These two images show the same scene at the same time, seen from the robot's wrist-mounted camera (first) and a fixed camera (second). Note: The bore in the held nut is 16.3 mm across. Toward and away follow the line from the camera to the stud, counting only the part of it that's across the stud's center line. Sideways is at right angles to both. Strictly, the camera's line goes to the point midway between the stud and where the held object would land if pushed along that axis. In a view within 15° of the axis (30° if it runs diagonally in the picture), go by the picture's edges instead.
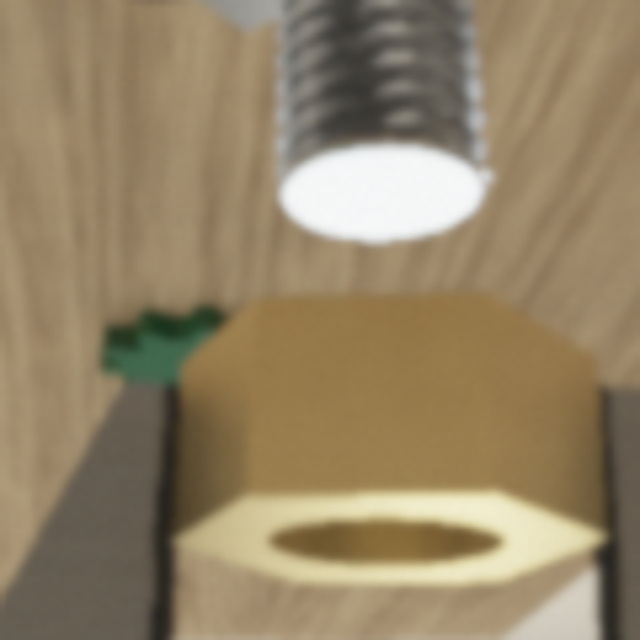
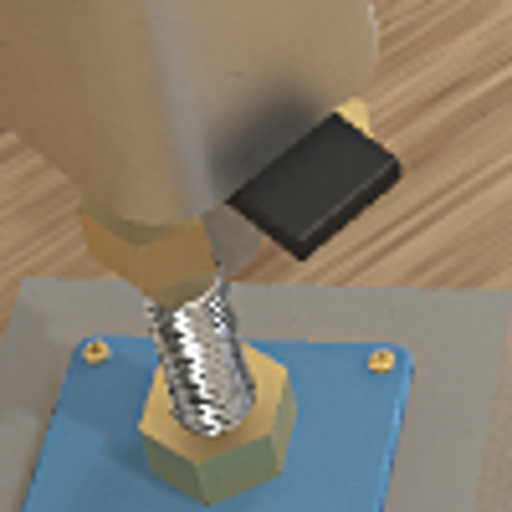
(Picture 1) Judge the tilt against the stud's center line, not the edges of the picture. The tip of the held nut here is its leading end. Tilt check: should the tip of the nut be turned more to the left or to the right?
left

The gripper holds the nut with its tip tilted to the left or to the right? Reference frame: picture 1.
The tip is tilted to the right.

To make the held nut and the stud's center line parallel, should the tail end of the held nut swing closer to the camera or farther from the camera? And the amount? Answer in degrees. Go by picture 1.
0°
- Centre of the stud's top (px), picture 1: (382, 195)
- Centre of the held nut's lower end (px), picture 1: (387, 359)
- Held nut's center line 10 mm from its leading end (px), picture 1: (386, 494)
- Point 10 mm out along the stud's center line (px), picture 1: (387, 319)
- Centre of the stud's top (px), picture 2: (180, 275)
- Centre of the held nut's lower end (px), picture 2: (169, 228)
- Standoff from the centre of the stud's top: 13.1 mm
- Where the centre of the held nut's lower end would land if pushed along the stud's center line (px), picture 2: (181, 274)
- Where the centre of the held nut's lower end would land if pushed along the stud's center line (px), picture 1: (380, 196)

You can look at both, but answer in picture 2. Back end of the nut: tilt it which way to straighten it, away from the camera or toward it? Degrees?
Away from the camera, 2°

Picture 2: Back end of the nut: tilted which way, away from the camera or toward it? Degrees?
Toward the camera, 2°
